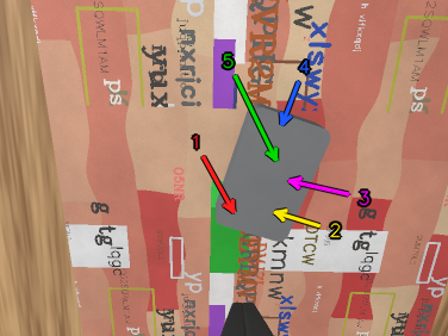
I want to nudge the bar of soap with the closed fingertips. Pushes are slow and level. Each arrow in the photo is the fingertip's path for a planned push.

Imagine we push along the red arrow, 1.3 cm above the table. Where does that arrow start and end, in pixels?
From (203, 157) to (233, 211)

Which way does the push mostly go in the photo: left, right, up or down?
down

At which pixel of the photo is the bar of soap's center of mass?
(268, 174)

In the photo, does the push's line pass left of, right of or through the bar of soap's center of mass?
Left of it

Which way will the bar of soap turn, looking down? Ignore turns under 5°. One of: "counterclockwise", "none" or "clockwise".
counterclockwise
